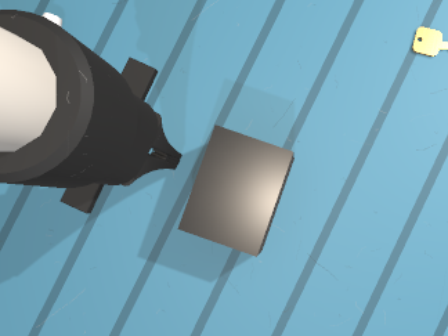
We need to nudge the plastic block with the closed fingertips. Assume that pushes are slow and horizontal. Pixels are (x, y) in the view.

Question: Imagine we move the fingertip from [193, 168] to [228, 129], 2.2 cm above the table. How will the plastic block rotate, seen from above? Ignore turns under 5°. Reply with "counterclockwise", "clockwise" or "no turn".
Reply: clockwise
